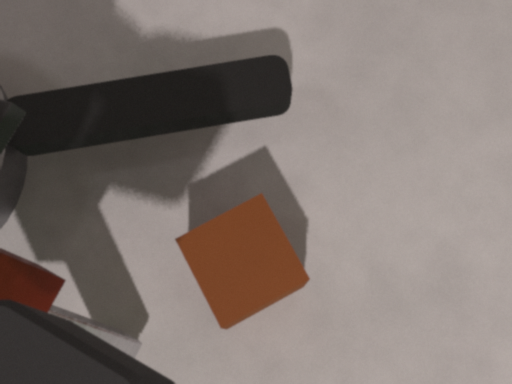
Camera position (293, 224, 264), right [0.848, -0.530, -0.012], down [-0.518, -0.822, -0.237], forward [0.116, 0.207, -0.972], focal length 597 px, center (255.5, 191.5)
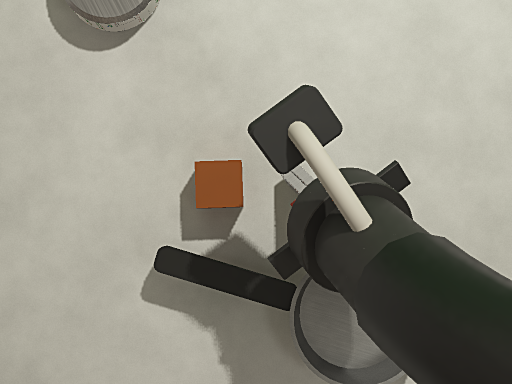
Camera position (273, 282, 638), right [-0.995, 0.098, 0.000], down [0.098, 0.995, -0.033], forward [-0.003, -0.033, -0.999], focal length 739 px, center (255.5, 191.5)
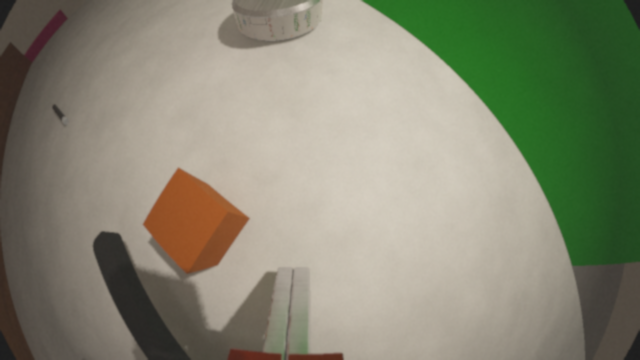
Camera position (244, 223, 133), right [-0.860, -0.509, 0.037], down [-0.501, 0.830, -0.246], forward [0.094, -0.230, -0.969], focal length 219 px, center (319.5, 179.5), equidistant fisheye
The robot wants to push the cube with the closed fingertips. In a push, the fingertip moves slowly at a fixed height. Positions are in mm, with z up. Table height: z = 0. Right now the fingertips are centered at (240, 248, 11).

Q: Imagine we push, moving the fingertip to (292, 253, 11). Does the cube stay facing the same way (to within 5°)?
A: Yes

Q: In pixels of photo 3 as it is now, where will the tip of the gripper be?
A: (215, 231)

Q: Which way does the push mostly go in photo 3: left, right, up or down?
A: left
